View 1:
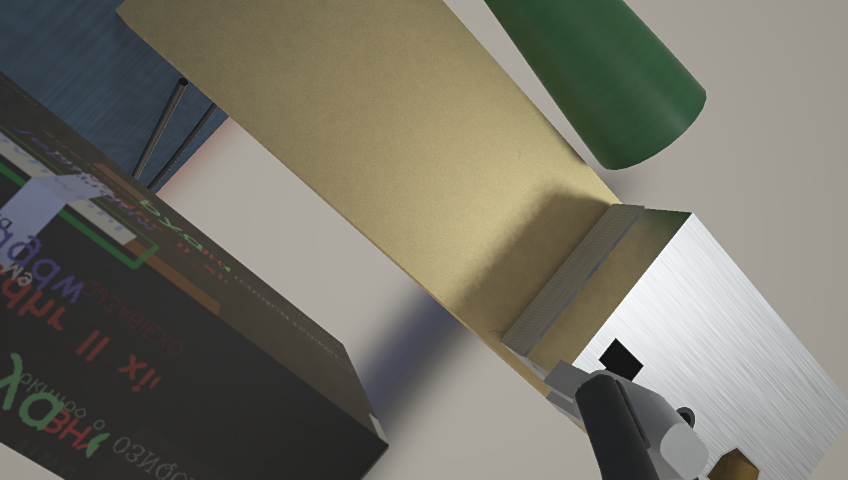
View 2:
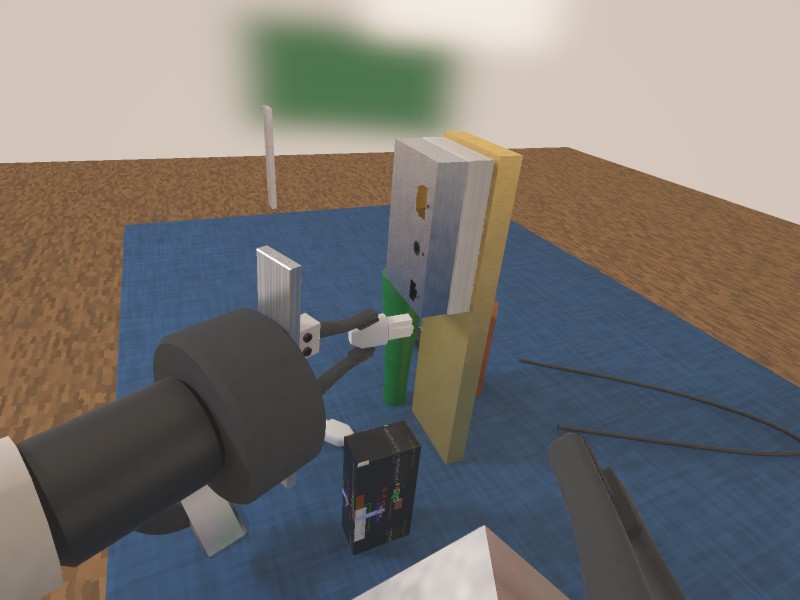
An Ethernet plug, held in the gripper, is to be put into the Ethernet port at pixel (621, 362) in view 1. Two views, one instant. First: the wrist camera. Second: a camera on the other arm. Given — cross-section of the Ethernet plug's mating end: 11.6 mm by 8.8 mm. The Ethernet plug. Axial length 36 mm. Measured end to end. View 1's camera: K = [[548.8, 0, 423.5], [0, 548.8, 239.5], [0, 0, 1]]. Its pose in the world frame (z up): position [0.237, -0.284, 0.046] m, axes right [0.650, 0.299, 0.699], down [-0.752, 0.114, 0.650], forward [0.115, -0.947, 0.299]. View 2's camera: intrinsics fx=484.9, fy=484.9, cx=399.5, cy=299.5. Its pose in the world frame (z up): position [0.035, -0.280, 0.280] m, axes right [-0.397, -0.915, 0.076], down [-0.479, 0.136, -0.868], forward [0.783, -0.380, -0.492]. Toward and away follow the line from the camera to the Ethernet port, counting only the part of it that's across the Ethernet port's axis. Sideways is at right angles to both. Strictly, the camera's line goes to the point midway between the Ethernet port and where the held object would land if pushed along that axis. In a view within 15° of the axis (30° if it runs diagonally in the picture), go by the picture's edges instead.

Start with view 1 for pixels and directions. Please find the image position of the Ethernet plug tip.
[566, 385]
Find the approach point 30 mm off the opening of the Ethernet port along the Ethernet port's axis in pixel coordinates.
[716, 411]
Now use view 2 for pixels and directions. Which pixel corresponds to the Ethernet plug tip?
[409, 324]
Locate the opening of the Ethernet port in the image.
[412, 290]
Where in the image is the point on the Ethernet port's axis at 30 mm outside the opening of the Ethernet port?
[365, 297]
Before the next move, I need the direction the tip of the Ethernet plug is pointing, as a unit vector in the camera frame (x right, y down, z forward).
[0.94, -0.14, 0.33]
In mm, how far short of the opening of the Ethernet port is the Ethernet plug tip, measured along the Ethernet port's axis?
7.0 mm
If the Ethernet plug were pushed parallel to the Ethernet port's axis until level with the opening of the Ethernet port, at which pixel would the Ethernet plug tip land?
[420, 322]
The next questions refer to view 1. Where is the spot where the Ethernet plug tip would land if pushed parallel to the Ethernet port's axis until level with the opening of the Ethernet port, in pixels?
[550, 375]
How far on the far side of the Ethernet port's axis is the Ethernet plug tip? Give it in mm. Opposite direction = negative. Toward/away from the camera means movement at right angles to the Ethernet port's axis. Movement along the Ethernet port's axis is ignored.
-16.6
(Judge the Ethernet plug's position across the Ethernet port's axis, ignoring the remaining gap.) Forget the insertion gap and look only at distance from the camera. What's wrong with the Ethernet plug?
Too close to the camera.
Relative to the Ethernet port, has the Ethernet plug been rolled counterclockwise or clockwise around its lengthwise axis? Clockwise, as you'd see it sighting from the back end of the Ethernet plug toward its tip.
clockwise
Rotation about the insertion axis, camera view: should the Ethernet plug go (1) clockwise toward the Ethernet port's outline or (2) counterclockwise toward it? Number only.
2
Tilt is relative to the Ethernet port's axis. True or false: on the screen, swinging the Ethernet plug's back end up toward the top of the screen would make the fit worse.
True
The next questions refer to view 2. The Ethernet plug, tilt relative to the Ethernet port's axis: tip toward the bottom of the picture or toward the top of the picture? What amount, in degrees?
0°
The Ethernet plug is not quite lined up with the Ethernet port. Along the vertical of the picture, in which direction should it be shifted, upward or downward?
Upward
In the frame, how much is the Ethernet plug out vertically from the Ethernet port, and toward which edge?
19.7 mm, toward the bottom edge
